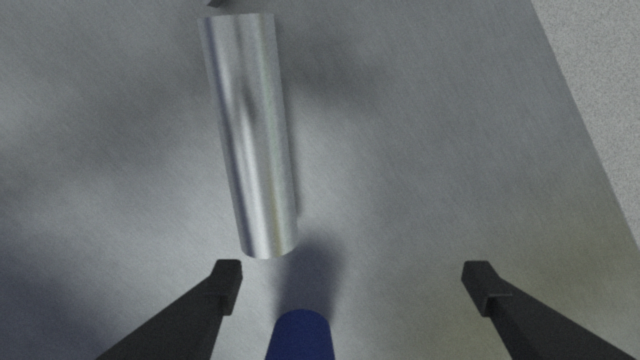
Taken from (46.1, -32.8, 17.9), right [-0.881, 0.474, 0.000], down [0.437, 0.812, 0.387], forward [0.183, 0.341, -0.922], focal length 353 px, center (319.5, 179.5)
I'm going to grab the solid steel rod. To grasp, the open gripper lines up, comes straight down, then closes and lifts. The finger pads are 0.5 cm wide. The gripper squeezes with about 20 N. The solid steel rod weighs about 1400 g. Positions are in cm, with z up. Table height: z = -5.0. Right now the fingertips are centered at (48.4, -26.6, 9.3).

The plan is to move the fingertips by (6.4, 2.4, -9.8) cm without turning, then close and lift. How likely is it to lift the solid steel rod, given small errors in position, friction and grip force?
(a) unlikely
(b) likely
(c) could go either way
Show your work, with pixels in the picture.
Open fingertips: (207, 239) and (314, 239)
Their height above the table: 4.5 cm
Way in: clear.
Between the pads: nothing. They close 0.5 cm short of it.
Answer: a
